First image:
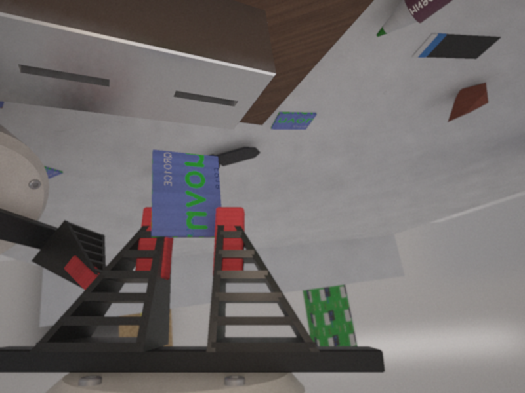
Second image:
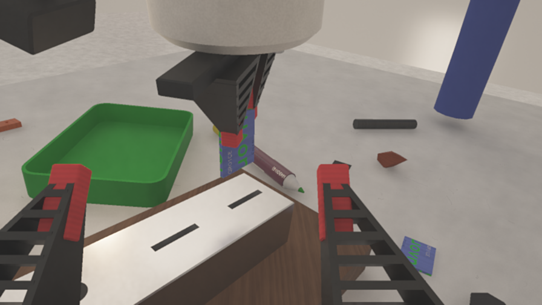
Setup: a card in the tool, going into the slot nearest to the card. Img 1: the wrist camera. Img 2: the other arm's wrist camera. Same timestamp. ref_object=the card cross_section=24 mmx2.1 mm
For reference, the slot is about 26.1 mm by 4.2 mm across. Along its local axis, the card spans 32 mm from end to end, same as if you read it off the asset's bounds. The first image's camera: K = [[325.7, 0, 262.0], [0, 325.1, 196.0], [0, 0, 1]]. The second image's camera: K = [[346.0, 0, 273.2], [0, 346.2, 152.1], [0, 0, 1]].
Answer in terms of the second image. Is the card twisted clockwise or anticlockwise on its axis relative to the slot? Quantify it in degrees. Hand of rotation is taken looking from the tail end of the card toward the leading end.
2° anticlockwise

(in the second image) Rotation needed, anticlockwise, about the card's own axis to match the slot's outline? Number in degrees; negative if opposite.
-2

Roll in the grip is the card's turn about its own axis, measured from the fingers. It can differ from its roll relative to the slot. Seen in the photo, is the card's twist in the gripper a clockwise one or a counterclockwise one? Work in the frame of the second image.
It's a clockwise twist.

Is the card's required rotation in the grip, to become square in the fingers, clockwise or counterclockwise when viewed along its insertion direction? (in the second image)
Counterclockwise

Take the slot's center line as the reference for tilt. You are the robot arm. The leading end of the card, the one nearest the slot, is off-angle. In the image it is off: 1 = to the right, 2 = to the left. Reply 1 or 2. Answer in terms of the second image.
1

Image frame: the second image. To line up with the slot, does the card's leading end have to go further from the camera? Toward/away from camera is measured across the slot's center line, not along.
yes

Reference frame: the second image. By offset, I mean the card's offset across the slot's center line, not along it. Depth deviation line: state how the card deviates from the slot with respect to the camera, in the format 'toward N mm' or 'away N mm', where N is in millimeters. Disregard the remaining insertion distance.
toward 8.0 mm
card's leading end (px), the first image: (186, 154)
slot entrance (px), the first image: (206, 99)
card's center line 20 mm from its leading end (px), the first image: (187, 204)
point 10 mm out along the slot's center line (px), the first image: (209, 120)
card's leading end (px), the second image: (237, 169)
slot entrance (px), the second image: (245, 198)
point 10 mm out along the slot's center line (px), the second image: (247, 184)
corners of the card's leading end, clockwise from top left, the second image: (220, 177), (251, 160), (254, 161), (223, 178)
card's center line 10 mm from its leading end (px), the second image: (237, 152)
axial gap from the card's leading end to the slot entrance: 25.1 mm
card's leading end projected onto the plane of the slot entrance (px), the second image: (234, 206)
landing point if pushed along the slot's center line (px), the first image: (182, 96)
